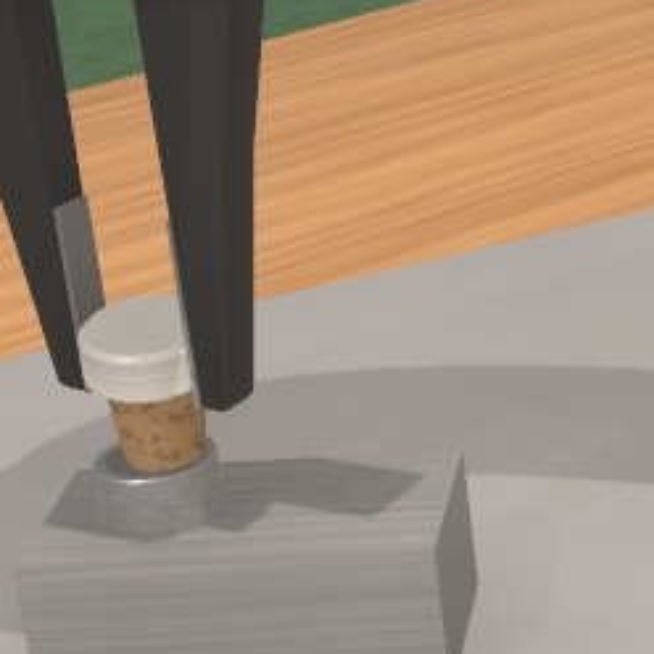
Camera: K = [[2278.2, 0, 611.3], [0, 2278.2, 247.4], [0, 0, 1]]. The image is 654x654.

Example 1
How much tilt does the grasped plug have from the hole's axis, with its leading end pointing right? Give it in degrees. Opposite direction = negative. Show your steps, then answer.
Leading end at (165, 448)
20 mm back along its center line: (148, 344)
If it were straight, that would be at (146, 336)
The difference has a component of 0.5 px right
At about 6.27 px/mm, that's 0.5 / 6.27 = 0.1 mm
Its rear end leans asin(0.1 / 20) = 0° that way
So: 0

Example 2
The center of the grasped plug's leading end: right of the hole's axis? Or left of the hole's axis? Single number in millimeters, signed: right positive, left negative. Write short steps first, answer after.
Leading end at (165, 448), hole at (154, 454)
Gap along the axis ≈ 2.2 mm
Pushed straight in, it lands at (167, 460)
Its miss has a component of 11.4 px right
Scale that way ≈ 6.11 px/mm
Offset = 11.4 / 6.11 = 1.9 mm
So: 1.9

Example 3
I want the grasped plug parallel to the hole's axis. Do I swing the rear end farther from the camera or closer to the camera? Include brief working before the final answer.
Leading end at (165, 448)
20 mm back along its center line: (148, 344)
If it were straight, that would be at (146, 336)
The difference has a component of 6.3 px closer to the camera
At about 2.13 px/mm, that's 6.3 / 2.13 = 3.0 mm
Its rear end leans asin(3.0 / 20) = 9° that way, so its leading end points farther from the camera
So: Farther

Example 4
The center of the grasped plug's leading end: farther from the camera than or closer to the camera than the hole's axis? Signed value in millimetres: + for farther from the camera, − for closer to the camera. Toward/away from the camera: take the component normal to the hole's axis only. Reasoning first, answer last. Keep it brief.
Leading end at (165, 448), hole at (154, 454)
Gap along the axis ≈ 2.2 mm
Pushed straight in, it lands at (167, 460)
Its miss has a component of 7.9 px closer to the camera
Scale that way ≈ 2.36 px/mm
Offset = 7.9 / 2.36 = 3.3 mm
So: -3.3

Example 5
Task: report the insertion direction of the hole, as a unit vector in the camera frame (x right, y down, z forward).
[0.08, 0.94, 0.33]

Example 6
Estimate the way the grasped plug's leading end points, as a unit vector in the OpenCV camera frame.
[0.04, 0.88, 0.47]

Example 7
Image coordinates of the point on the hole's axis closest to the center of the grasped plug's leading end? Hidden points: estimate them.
(152, 442)

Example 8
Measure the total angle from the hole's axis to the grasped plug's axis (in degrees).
9°
